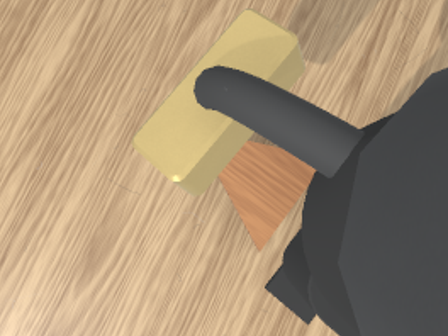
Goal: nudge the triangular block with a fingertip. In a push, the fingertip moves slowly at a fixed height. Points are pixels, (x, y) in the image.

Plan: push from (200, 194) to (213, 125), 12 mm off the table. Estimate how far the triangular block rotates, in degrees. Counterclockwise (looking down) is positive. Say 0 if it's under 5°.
-22
